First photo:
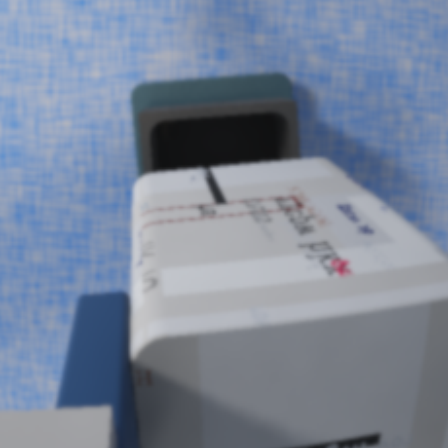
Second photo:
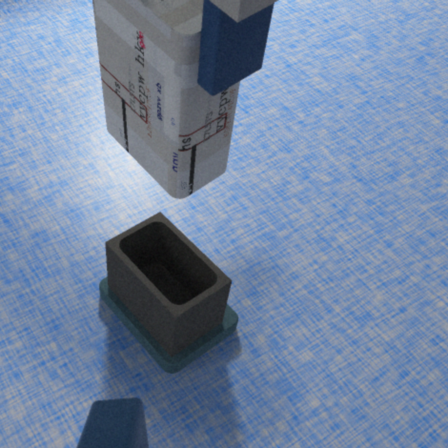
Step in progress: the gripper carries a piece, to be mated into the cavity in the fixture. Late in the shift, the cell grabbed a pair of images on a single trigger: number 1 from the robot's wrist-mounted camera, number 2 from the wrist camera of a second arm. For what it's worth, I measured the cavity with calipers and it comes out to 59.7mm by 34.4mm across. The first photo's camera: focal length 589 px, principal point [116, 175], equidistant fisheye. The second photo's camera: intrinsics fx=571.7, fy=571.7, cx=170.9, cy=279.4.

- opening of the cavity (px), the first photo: [221, 156]
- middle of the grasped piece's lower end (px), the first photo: [239, 220]
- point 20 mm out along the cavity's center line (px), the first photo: [224, 162]
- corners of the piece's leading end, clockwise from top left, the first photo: [131, 174], [336, 155], [335, 261], [141, 281]
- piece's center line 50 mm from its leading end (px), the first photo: [280, 303]
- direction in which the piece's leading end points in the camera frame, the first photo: [0.03, -0.26, 0.97]
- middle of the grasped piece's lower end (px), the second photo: [165, 147]
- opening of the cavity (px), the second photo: [167, 260]
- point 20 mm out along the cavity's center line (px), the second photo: [169, 239]
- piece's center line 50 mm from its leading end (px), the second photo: [166, 58]
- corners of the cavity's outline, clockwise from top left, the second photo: [114, 243], [159, 218], [222, 279], [176, 309]
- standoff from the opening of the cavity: 89.7 mm
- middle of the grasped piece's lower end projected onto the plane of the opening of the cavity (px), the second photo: [158, 265]
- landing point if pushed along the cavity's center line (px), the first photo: [222, 171]

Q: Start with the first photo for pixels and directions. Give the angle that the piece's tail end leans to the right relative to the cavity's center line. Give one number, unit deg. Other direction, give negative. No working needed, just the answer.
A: 5

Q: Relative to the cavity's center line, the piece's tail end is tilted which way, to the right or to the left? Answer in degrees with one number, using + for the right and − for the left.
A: 5

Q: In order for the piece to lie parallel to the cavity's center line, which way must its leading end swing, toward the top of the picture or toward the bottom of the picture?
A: down

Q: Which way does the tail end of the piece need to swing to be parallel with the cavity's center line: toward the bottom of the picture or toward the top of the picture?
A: up

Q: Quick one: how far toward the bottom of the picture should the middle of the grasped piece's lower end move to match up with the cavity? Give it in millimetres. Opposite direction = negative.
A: -6.2

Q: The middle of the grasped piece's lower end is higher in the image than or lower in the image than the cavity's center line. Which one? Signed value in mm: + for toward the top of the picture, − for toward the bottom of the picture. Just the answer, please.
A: -6.2
